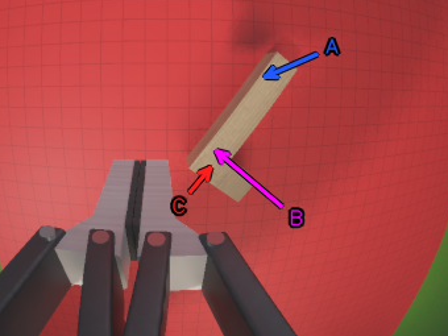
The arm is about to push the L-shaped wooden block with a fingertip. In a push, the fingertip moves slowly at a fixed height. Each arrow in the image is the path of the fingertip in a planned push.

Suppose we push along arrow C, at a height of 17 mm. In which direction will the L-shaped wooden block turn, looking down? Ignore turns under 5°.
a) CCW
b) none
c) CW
b
